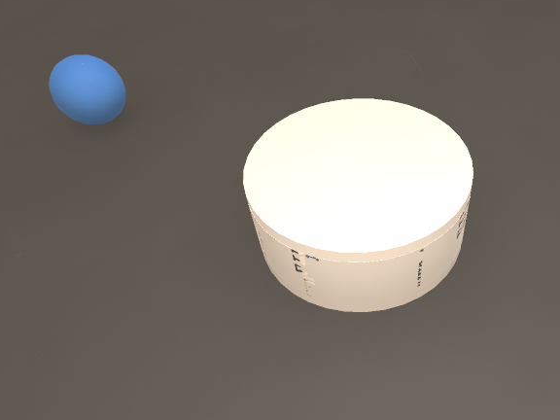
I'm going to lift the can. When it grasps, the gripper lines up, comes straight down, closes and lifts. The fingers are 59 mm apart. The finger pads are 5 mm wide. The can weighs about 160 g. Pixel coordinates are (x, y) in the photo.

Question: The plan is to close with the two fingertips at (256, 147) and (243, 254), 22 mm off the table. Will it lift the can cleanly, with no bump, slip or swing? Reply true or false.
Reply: false
